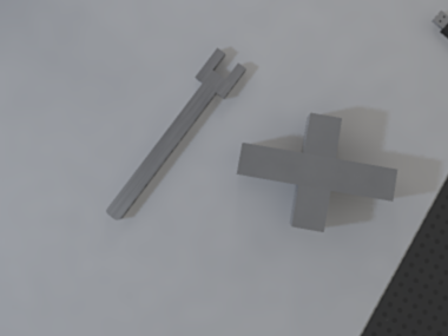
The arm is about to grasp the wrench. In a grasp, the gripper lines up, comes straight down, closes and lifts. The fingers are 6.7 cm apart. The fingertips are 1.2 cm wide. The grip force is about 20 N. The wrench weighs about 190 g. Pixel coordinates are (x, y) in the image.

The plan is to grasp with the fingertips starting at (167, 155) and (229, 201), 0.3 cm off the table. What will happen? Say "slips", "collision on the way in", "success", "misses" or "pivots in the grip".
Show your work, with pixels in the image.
Way in: a finger hits the wrench at (170, 151).
Answer: collision on the way in
